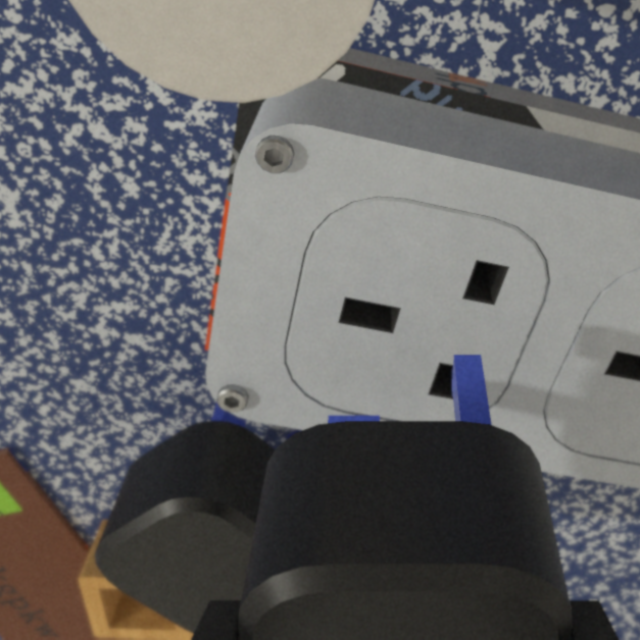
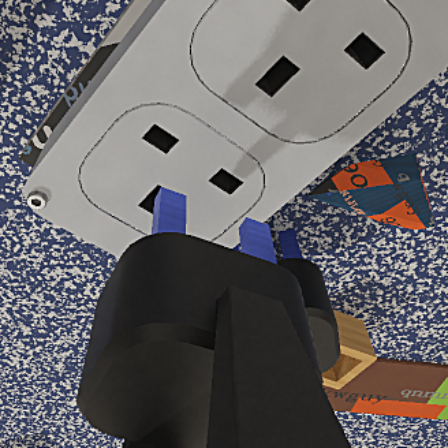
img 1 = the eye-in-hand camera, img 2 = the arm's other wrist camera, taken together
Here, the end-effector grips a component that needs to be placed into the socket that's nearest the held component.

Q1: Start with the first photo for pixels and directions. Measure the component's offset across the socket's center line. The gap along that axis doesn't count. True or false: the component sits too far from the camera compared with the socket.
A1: True
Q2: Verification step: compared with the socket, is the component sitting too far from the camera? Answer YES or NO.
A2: YES
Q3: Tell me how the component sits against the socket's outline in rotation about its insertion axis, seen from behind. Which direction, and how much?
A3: Counterclockwise, 14 degrees
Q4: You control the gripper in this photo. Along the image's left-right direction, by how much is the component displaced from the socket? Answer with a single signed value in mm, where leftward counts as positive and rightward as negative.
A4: +2 mm
